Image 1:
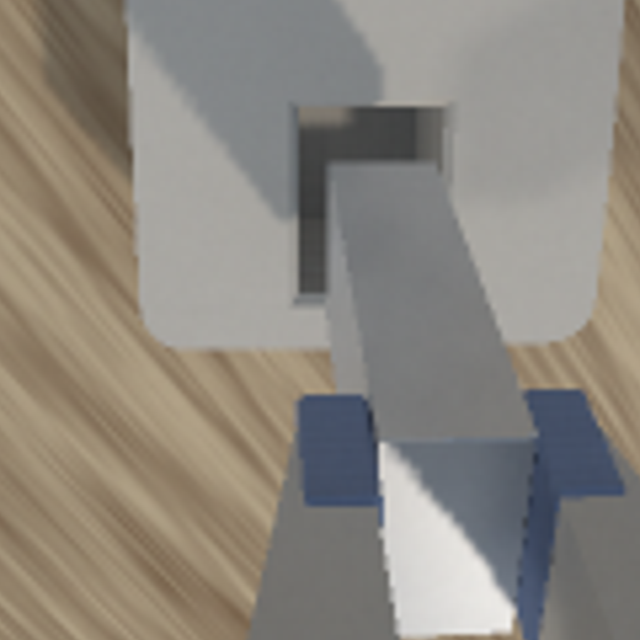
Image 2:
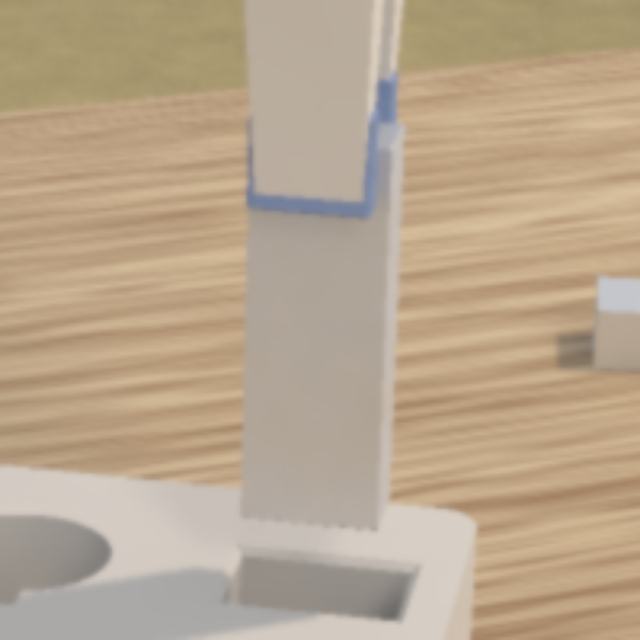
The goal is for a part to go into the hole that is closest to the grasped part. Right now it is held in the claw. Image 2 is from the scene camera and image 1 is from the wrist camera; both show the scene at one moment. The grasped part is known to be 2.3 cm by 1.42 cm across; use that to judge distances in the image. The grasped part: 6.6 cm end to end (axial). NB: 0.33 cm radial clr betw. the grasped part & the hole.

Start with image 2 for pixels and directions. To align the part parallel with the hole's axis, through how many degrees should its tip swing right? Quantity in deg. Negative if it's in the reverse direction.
0
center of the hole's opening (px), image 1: (370, 206)
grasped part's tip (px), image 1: (379, 241)
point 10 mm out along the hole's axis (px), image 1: (378, 234)
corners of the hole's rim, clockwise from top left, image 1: (299, 110), (446, 108), (436, 295), (298, 298)
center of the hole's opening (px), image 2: (317, 582)
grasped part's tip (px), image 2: (315, 507)
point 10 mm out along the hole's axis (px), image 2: (319, 528)
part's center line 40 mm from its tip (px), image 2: (322, 283)
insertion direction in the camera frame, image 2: [-0.02, 0.95, 0.31]
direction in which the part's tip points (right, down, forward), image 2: [-0.02, 0.95, 0.32]
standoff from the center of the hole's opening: 13.8 mm
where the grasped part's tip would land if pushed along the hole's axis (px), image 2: (313, 582)
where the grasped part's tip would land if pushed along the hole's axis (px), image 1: (369, 201)
